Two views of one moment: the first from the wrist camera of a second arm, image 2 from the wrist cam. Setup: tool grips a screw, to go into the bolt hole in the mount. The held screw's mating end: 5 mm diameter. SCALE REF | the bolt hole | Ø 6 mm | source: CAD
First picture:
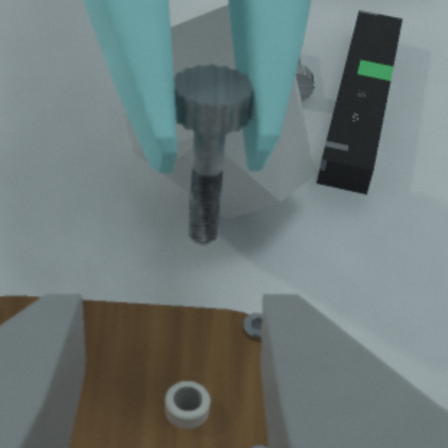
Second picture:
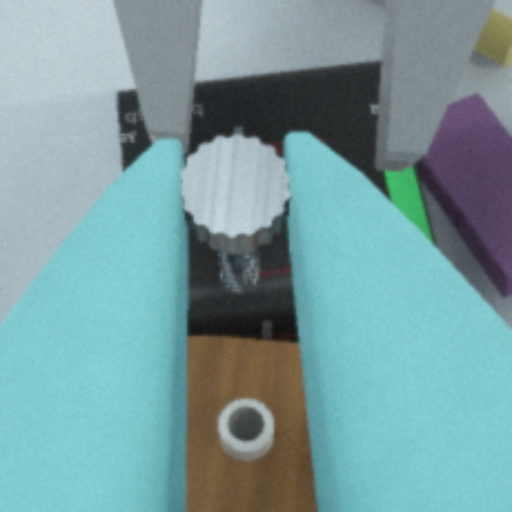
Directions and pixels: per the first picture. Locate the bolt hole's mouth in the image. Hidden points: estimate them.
x=187, y=398
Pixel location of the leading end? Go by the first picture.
x=202, y=236
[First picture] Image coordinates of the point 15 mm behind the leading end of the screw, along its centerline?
x=208, y=159
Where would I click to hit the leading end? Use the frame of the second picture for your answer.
x=240, y=275
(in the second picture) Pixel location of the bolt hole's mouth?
x=245, y=423
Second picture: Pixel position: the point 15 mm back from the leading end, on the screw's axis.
x=237, y=230
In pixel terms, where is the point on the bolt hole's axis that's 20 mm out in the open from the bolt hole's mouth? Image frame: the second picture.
x=243, y=370
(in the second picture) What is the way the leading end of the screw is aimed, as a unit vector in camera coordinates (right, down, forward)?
[0.07, 0.46, 0.89]
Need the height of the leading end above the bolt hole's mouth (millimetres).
48.5
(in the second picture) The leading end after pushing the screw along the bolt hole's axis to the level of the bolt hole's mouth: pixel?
x=247, y=424
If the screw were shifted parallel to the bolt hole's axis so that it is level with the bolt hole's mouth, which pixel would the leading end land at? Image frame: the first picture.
x=186, y=398
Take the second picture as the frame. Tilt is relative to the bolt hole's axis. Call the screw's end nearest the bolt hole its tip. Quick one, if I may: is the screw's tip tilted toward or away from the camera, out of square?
Away
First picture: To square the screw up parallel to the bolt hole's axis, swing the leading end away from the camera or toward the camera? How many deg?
9° away
